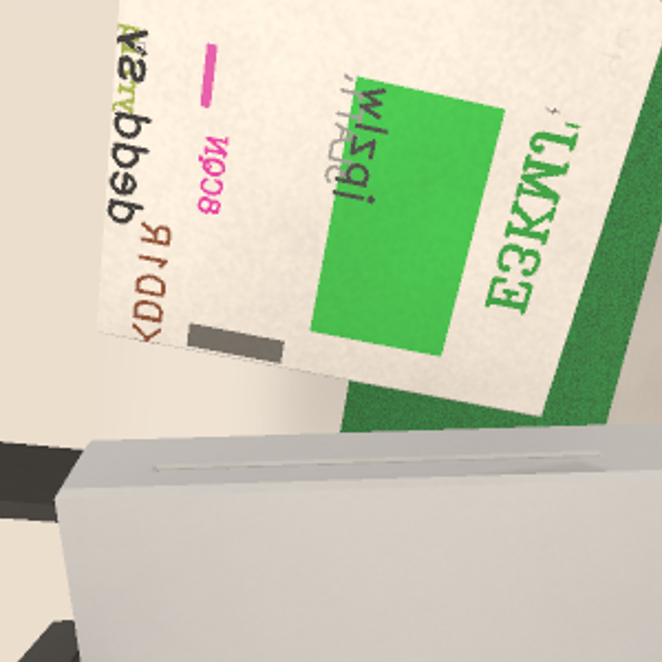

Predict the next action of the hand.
Tilt the held plastic card's back end 13 degrees left and 7 degrees to the far side, pivoting on its tip. Move the held plastic card 6.5 mm right and 2.4 mm to the near side. Then slide it straight in.
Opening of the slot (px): (379, 460)
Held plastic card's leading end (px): (323, 374)
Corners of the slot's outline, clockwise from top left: (166, 465), (589, 452), (592, 455), (164, 469)
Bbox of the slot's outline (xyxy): [164, 452, 592, 469]
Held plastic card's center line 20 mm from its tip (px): (356, 209)
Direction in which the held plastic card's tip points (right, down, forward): [-0.20, 0.83, 0.52]
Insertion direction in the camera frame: [0.02, 0.91, 0.42]
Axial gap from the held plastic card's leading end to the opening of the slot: 10.3 mm
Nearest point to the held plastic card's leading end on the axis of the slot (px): (377, 379)
